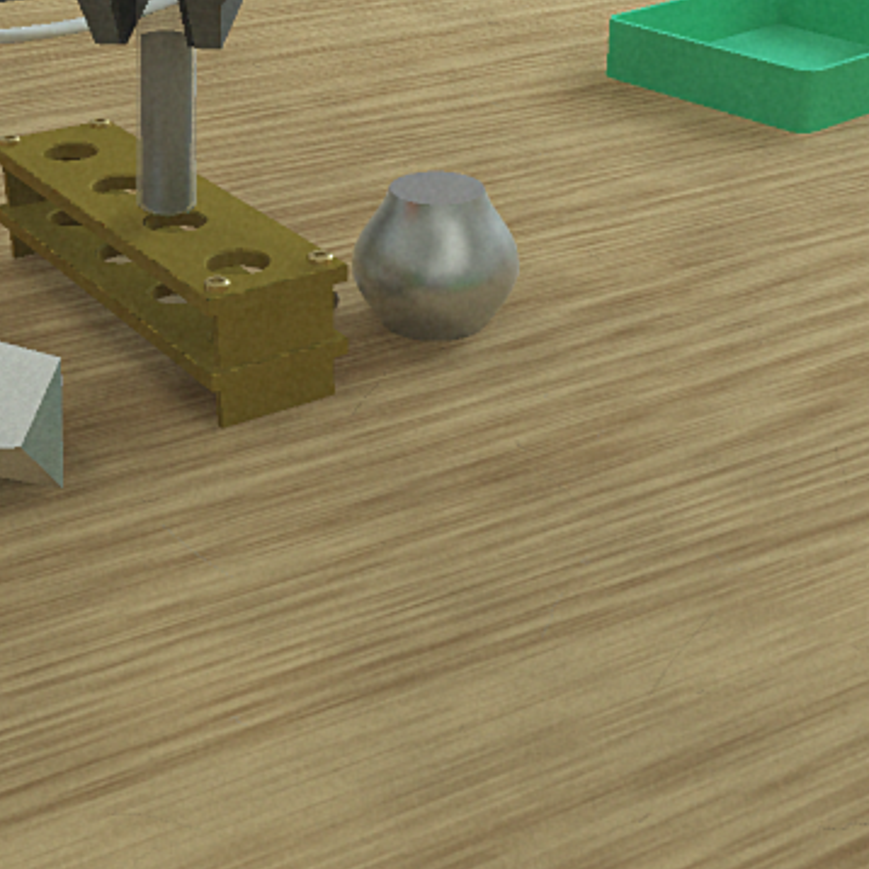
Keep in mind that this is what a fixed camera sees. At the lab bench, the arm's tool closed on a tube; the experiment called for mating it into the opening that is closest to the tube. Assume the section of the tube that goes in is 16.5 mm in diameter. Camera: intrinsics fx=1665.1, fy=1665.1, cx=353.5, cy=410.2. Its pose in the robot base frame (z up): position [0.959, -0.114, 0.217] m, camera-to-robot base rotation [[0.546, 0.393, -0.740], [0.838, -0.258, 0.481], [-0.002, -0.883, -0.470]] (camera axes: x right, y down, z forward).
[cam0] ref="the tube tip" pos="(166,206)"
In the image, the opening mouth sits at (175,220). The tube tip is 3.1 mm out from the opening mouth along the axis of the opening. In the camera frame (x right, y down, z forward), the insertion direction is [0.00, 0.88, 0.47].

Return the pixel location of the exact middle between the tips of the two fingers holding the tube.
(169,22)
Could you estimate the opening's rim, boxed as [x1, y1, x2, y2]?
[145, 209, 204, 231]
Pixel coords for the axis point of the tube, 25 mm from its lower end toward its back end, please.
(166,123)
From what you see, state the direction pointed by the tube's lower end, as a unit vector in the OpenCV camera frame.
[-0.06, 0.87, 0.48]
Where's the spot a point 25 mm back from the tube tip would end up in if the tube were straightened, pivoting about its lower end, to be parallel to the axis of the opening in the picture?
(161,123)
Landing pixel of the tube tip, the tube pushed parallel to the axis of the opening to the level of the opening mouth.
(166,217)
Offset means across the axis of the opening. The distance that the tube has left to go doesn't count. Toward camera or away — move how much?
3 mm toward the camera.
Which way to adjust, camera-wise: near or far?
Near.
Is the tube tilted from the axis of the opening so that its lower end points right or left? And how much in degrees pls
left, 3 degrees
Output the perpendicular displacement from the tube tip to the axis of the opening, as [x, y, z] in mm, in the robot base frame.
[3.7, 0.7, 0.0]
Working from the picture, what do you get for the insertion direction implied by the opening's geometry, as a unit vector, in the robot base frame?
[0.00, 0.00, -1.00]
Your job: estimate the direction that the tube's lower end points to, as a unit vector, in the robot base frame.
[-0.05, -0.04, -1.00]
